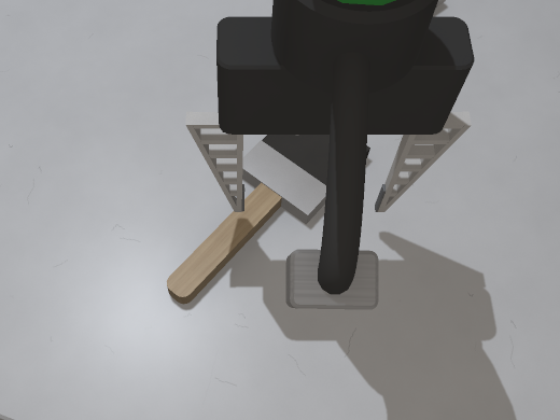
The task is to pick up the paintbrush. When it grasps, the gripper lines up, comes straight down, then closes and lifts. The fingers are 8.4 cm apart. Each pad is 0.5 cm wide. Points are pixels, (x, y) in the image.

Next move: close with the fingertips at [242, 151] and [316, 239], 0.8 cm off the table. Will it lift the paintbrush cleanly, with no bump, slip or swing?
Yes.
